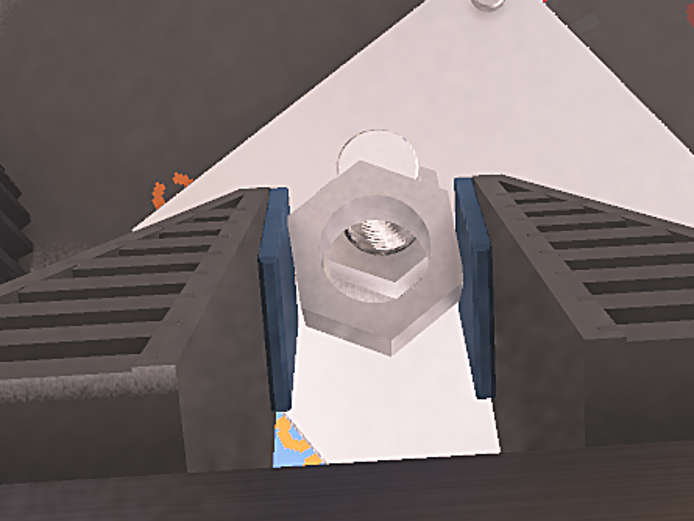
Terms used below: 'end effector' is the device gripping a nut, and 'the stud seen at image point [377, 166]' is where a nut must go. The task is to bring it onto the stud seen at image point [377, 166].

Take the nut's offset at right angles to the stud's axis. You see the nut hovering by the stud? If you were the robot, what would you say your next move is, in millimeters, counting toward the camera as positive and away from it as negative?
-16 mm
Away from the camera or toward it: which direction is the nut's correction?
Away from the camera.
